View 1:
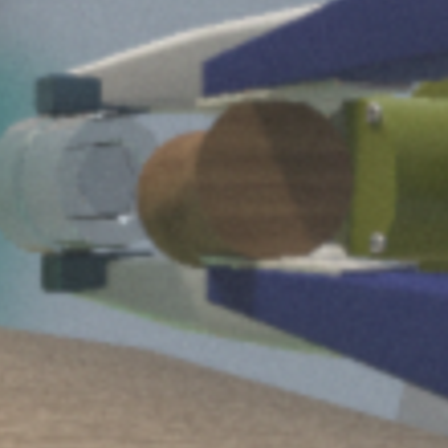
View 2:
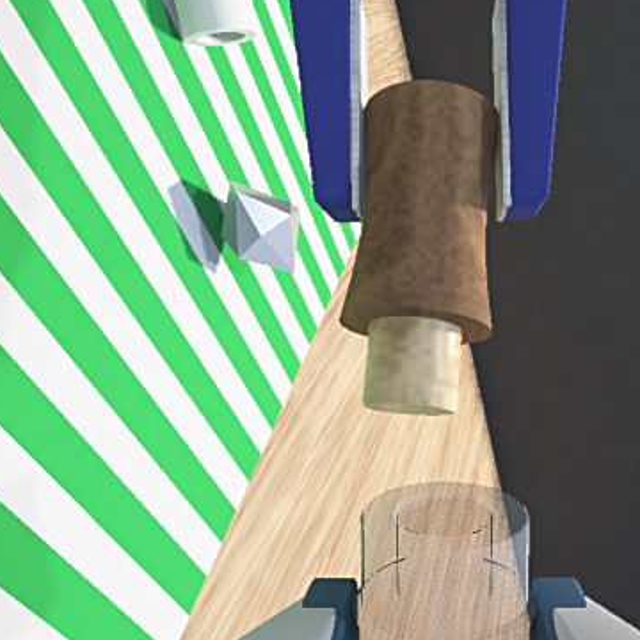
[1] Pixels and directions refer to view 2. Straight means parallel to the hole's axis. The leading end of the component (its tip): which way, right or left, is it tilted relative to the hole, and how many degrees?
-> Left, 4°
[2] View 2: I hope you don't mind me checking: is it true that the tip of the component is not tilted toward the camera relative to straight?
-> No
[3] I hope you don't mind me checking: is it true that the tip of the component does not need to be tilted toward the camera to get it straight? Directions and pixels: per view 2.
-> Yes
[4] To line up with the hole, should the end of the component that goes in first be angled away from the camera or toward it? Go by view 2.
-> away
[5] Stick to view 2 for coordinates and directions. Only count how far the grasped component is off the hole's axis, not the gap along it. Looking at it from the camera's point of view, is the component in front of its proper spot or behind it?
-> front
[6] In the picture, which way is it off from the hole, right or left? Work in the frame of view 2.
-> left
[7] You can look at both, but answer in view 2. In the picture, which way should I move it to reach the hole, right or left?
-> right
